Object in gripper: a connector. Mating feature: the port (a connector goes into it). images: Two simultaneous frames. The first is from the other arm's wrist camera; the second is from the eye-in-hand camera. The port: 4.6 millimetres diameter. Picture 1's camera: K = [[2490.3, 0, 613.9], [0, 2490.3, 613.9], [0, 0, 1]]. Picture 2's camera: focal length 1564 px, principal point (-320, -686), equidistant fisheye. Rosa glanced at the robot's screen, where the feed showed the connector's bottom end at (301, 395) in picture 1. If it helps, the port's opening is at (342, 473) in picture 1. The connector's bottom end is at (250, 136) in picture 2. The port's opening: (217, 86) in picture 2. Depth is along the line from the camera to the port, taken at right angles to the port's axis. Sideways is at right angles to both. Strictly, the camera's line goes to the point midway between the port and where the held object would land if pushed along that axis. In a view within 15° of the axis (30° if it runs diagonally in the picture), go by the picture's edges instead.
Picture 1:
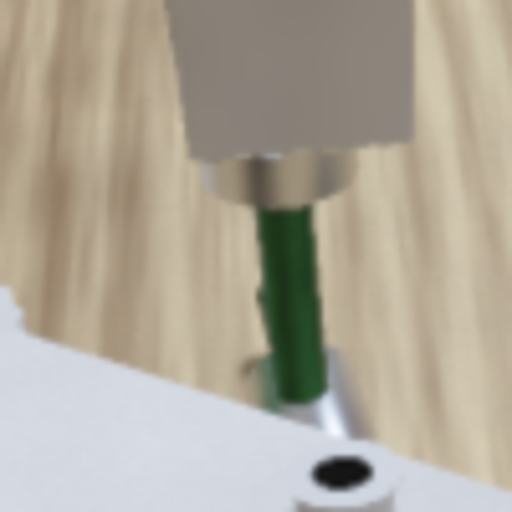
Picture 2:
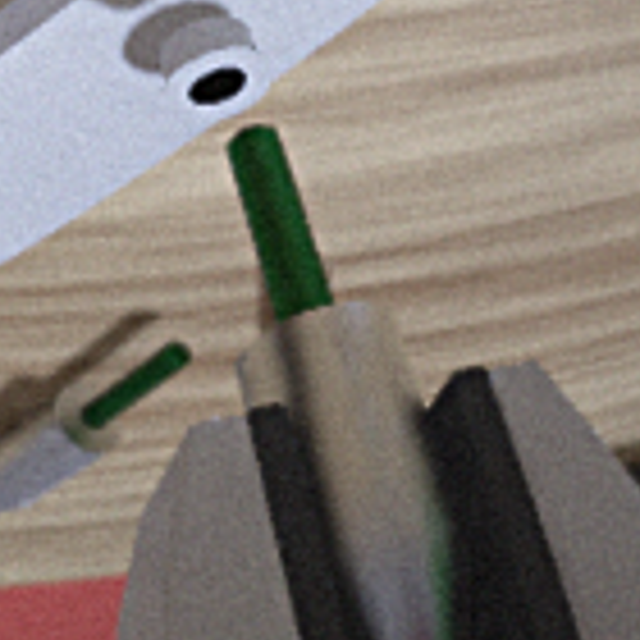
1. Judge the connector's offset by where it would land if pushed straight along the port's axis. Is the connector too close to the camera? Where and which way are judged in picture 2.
Yes.

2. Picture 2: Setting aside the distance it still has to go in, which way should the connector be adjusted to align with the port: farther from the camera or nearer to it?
Farther

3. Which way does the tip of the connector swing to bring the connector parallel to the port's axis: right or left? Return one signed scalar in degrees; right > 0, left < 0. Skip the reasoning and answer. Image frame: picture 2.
-1

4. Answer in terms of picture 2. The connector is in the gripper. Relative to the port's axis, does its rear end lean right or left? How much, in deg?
left, 1 degree
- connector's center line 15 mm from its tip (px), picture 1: (283, 208)
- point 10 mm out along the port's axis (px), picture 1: (332, 355)
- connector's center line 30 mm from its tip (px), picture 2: (362, 506)
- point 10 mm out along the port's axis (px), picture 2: (251, 190)
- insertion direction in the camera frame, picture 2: [0.00, -0.38, 0.92]
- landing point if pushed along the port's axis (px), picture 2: (226, 65)
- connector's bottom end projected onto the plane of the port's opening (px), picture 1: (308, 476)

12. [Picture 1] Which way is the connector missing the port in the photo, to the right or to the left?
It's missing it to the left.

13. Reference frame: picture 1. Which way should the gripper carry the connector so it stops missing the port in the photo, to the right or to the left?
It should carry it to the right.
